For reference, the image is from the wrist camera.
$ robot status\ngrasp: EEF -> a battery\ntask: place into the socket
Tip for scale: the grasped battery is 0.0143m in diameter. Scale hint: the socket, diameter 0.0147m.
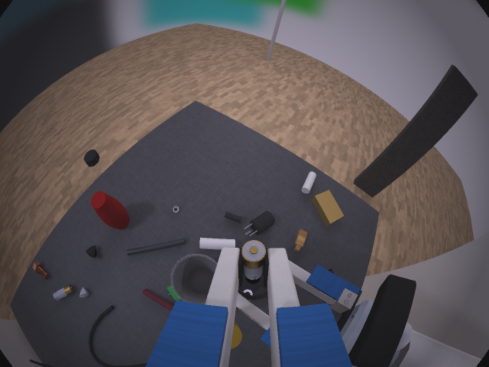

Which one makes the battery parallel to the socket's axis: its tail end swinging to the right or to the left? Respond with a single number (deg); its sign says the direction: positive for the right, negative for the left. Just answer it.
0
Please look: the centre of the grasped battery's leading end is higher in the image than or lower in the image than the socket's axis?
Lower
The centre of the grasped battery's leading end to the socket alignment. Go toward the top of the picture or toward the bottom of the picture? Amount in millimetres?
Up, 3.5 mm
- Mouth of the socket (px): (253,276)
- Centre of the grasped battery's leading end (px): (253,271)
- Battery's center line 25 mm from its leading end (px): (253,263)
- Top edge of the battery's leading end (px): (253,263)
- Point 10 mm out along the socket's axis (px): (253,274)
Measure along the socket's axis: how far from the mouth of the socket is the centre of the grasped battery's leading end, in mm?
Can't tell exactly from nearly end-on: probably 14 to 33 mm. A side view would help.
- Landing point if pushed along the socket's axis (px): (253,280)
